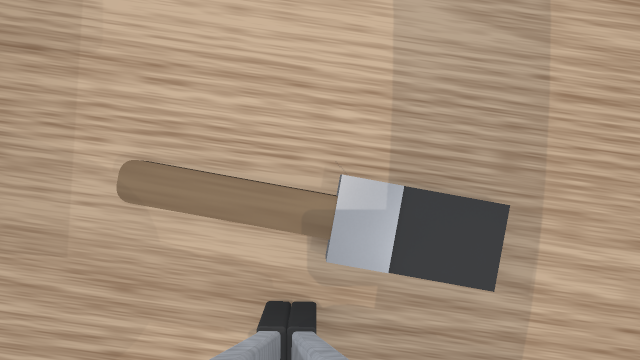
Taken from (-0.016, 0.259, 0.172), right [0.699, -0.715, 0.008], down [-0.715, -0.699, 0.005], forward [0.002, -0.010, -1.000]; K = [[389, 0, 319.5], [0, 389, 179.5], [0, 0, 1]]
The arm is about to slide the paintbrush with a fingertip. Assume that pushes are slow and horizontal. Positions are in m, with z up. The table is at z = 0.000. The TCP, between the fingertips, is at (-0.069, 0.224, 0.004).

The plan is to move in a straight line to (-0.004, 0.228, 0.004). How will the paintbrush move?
It slides, and turns counterclockwise by about 20° (seen from above).

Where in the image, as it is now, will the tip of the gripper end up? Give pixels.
(387, 208)

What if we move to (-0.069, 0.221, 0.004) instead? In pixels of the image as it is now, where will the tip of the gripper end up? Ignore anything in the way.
(295, 326)

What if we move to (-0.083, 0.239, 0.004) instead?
(242, 321)
